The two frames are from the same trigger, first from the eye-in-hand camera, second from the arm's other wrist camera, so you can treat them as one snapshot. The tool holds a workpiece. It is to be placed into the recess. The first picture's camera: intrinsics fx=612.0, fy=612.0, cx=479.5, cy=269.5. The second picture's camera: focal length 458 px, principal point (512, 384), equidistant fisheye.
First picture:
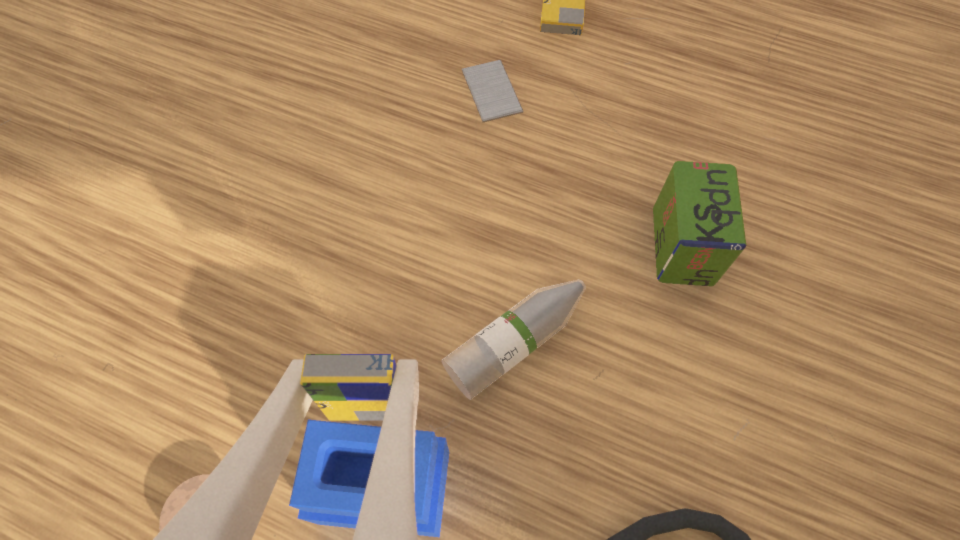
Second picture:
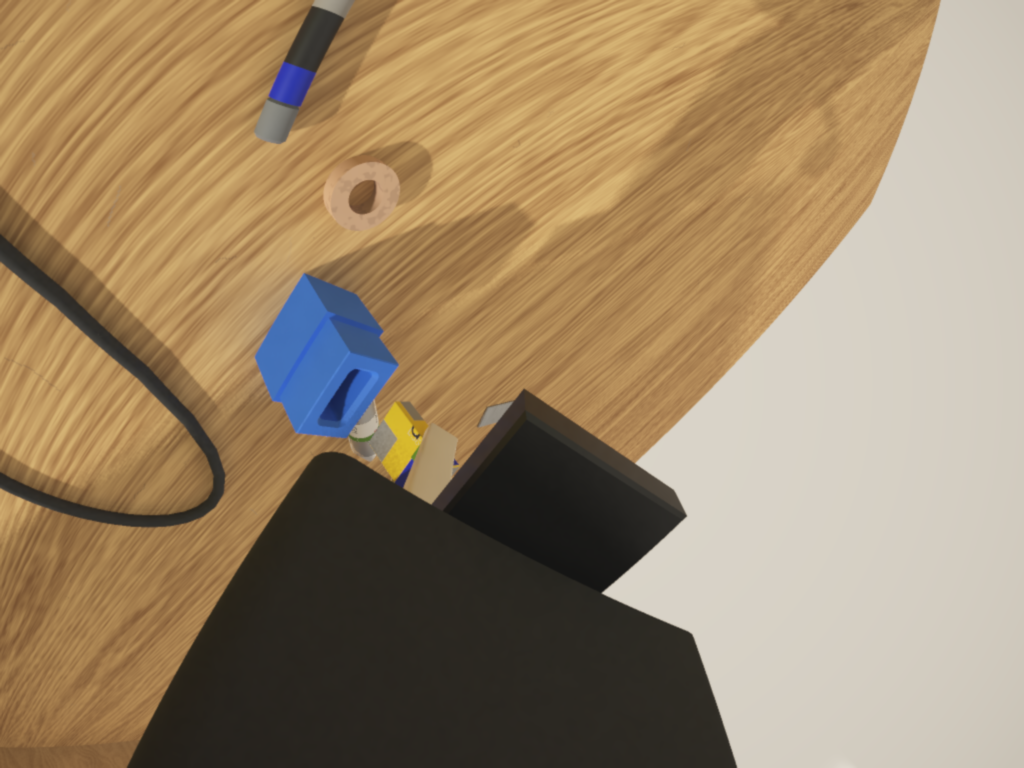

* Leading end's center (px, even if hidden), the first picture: (367, 407)
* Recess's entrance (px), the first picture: (363, 467)
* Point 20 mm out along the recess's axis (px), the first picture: (348, 454)
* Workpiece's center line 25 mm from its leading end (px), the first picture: (350, 375)
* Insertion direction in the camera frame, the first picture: [0.00, 0.44, 0.90]
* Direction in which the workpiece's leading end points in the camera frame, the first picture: [0.00, 0.48, 0.88]
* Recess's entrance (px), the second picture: (347, 399)
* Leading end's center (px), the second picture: (388, 422)
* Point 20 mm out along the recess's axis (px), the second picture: (374, 443)
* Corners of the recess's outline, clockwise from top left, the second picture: (354, 371), (376, 376), (341, 425), (319, 422)
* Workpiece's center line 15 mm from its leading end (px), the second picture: (411, 454)
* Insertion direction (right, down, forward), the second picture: [-0.60, -0.65, 0.46]
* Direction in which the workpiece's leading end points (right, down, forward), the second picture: [-0.62, -0.66, 0.42]
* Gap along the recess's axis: 8 mm
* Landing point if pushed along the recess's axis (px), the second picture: (377, 405)
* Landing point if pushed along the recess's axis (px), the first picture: (372, 414)
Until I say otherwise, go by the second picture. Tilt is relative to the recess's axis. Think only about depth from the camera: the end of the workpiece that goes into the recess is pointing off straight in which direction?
Toward the camera
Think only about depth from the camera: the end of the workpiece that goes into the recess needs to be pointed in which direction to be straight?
Away from the camera
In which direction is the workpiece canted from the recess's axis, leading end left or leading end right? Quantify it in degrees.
Left, 1°
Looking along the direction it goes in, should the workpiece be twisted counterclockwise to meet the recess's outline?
No.
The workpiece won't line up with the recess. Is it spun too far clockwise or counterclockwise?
It's spun 6° too far counterclockwise.
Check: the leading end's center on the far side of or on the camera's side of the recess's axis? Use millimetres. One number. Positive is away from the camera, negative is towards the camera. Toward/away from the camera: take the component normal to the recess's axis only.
+12
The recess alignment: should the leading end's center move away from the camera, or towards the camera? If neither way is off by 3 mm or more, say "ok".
Towards
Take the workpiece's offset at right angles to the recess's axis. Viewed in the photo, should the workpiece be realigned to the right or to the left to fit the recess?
Left
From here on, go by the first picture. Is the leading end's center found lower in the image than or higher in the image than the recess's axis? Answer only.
Higher
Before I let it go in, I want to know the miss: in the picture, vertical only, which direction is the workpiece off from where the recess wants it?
Up
